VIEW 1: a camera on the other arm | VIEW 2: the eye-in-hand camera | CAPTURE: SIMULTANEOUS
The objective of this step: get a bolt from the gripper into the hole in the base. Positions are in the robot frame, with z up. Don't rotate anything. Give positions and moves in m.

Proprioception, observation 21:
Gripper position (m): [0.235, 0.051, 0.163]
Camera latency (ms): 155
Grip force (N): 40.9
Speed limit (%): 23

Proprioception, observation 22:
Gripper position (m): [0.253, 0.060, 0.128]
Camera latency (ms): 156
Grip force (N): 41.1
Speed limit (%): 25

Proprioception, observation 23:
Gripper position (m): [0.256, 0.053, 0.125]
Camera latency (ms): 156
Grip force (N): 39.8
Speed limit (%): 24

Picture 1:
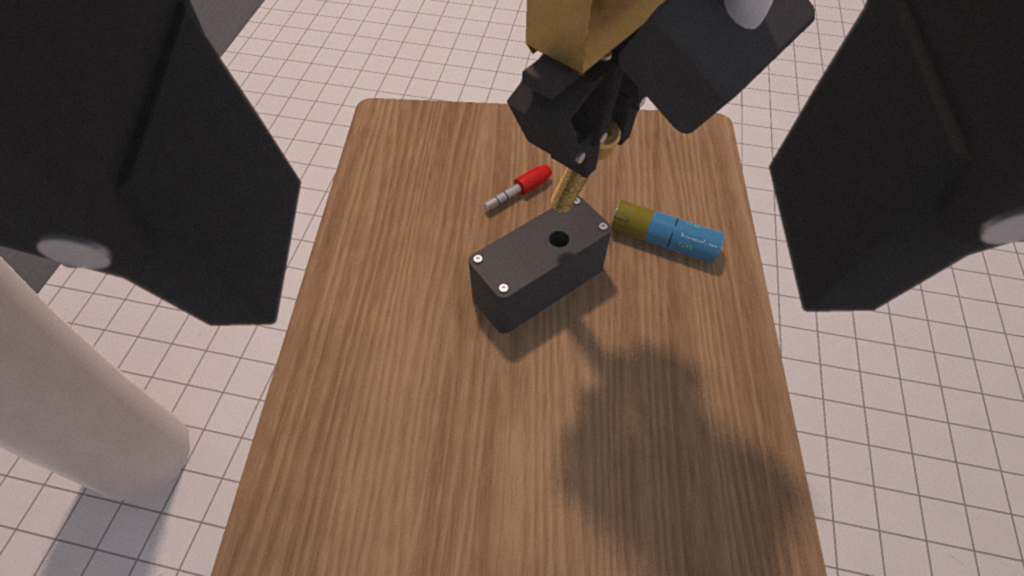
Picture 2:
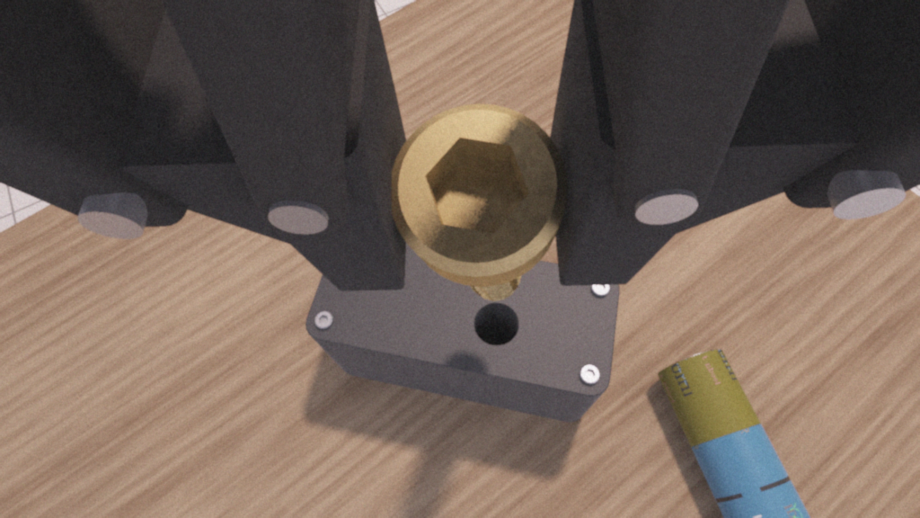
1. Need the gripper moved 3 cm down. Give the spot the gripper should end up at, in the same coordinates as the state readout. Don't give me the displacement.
[0.256, 0.053, 0.095]
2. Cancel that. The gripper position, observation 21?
[0.235, 0.051, 0.163]
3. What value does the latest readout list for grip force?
39.8 N
